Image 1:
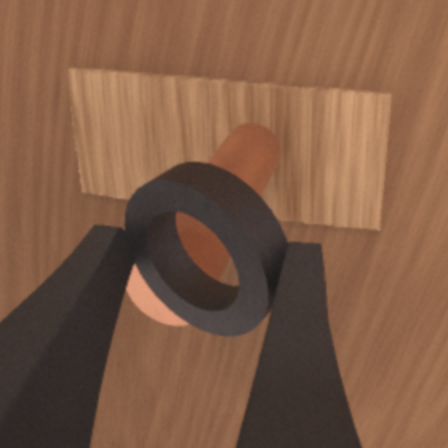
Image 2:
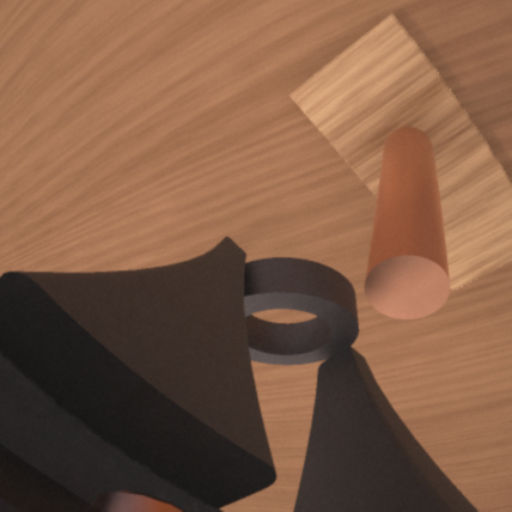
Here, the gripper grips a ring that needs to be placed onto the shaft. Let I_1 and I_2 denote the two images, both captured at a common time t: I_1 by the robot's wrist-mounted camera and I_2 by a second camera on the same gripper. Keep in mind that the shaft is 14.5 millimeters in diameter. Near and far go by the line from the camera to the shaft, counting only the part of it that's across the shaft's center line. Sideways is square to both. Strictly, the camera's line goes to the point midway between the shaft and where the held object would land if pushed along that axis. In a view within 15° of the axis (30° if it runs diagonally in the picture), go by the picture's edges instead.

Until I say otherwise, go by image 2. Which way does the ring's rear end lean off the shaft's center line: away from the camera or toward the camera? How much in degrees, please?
Away, 12°

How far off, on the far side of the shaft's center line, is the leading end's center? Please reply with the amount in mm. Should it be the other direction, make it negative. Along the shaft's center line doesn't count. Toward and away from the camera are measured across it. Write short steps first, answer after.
Image 2: leading end at (284,300), shaft at (407,289)
Image 1: leading end at (218,239), shaft at (164,291)
Let g be the gap along the axis, d the offset away from image 2's camera, and s the offset to the right in image 2
s ≈ -19.5 mm
In image 2 it looks 2.6 mm out along the axis: 0.67 g + 0.73 d + 0.15 s = 2.6
In image 1 it looks -10.1 mm out along the axis: 0.71 g - 0.19 d + 0.68 s = -10.1
Solving: g = 5.2 mm, d = 2.8 mm
=> 2.8

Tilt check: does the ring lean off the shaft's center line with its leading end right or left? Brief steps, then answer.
Leading end at (284,300)
10 mm back along its center line: (283,354)
If it were straight, that would be at (267,345)
The difference has a component of 15.7 px right
At about 6.7 px/mm, that's 15.7 / 6.7 = 2.3 mm
Its rear end leans asin(2.3 / 10) = 13° that way, so its leading end points left
=> Left
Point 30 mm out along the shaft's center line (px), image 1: (84,428)
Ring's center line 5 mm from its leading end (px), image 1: (196,257)
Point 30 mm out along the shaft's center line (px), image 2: (395,453)
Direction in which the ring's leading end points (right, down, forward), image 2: [-0.01, -0.65, 0.76]
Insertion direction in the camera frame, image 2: [0.21, -0.46, 0.86]
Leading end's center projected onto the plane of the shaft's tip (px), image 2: (292,279)
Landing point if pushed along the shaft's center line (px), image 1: (229,220)
